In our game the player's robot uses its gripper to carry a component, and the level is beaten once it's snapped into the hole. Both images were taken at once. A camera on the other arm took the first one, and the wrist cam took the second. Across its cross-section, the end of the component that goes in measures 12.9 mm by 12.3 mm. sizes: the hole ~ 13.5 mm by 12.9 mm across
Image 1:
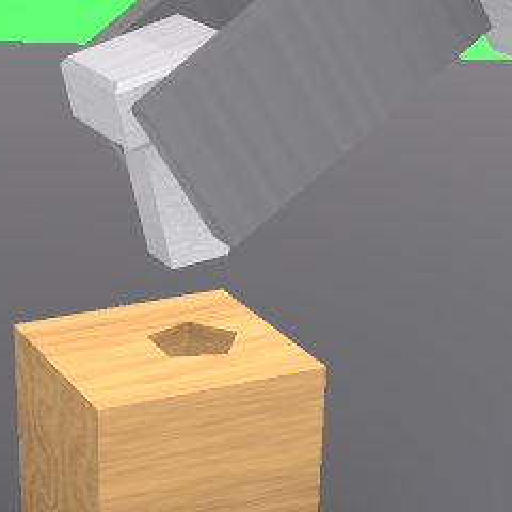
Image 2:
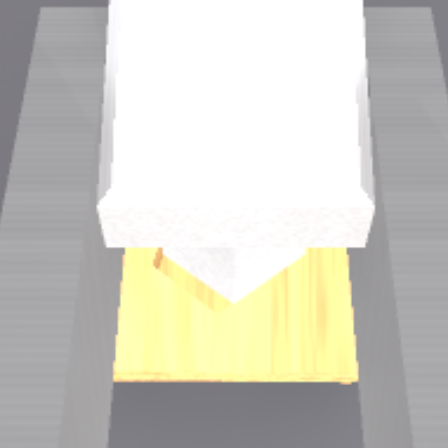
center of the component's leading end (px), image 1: [194, 246]
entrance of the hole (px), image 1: [193, 340]
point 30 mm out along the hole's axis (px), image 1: [196, 136]
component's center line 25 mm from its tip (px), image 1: [156, 79]
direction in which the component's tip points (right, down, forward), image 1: [0.24, 0.81, 0.54]
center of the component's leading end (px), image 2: [233, 232]
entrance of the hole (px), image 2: [218, 244]
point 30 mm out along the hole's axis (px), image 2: [212, 194]
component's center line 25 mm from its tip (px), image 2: [235, 107]
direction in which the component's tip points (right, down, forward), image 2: [-0.01, 0.50, 0.86]
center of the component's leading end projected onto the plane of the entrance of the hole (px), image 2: [234, 251]
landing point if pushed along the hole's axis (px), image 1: [193, 335]
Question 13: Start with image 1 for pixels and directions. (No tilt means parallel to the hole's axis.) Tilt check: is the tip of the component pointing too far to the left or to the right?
right
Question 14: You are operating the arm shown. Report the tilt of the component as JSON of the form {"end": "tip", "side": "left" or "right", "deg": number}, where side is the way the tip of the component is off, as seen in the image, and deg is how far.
{"end": "tip", "side": "right", "deg": 13}
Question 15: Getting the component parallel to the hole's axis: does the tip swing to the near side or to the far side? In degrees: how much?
near side, 6°
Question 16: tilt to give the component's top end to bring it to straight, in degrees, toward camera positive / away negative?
-6°
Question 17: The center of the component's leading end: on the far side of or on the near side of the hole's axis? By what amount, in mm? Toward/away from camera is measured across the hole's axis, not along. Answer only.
far side, 1.8 mm
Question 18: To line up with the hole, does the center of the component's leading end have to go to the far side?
no
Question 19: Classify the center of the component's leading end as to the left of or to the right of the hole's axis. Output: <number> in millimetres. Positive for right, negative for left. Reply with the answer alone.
-0.1
